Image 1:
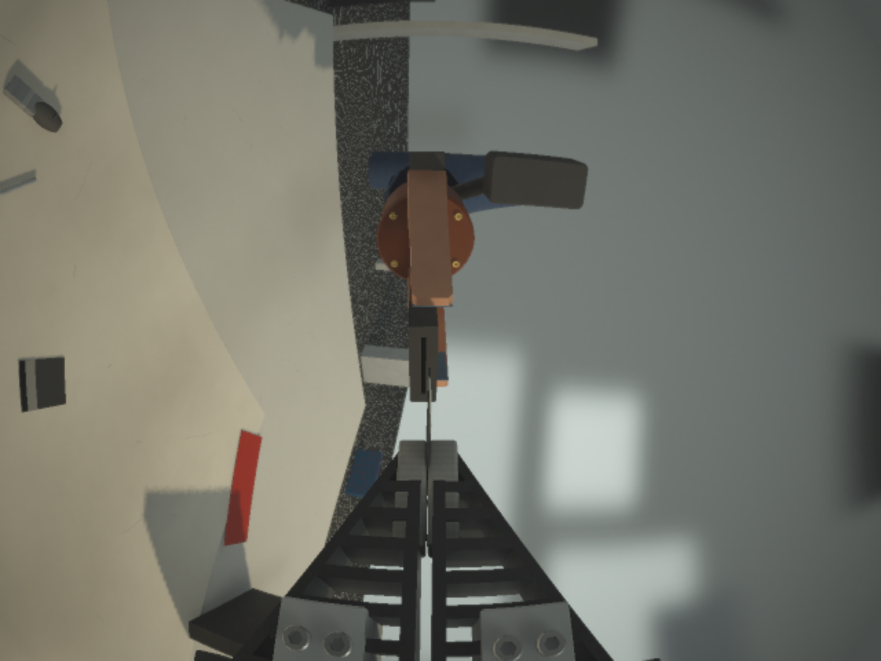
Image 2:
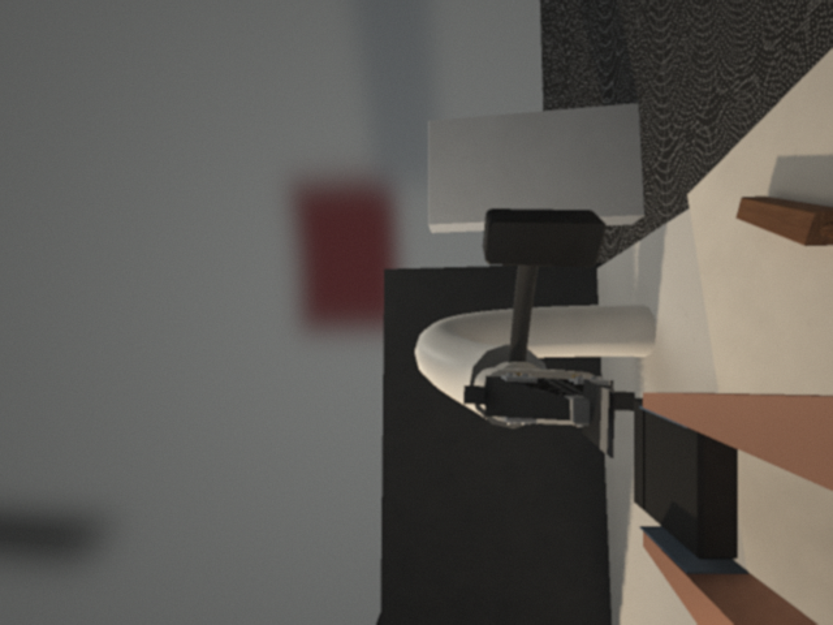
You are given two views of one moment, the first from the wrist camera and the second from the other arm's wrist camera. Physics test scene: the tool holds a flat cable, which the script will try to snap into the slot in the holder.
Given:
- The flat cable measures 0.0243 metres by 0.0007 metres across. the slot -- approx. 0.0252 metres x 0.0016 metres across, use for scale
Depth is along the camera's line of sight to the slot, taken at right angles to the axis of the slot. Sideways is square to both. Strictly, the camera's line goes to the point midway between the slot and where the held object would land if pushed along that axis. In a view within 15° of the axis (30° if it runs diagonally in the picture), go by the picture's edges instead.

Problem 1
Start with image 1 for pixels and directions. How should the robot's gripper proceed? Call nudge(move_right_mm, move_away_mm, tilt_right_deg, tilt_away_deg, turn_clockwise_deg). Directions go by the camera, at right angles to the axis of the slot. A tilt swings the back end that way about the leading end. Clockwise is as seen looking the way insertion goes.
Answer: nudge(-1.9, 2.4, 3, 0, 2)

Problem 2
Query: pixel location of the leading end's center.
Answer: [430, 398]

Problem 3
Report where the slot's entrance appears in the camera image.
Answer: [423, 367]

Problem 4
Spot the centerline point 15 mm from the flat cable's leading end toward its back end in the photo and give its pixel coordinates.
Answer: [429, 434]

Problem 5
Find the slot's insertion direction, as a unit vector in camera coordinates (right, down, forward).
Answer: [-0.05, -0.54, 0.84]

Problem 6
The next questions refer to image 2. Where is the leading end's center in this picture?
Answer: [613, 425]

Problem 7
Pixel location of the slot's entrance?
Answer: [649, 450]

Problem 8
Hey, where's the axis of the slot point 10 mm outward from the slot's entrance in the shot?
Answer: [632, 440]

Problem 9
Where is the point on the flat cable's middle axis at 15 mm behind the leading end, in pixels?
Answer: [596, 414]

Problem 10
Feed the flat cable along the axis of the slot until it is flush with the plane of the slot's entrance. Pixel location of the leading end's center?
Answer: [643, 442]

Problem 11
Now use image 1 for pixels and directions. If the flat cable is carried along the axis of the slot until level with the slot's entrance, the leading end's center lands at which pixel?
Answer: [428, 361]

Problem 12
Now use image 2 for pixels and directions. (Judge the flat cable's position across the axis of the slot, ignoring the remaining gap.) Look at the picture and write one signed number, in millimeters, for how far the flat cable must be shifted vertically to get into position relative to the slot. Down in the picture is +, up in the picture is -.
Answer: +1 mm

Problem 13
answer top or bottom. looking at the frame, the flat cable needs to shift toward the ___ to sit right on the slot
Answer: bottom
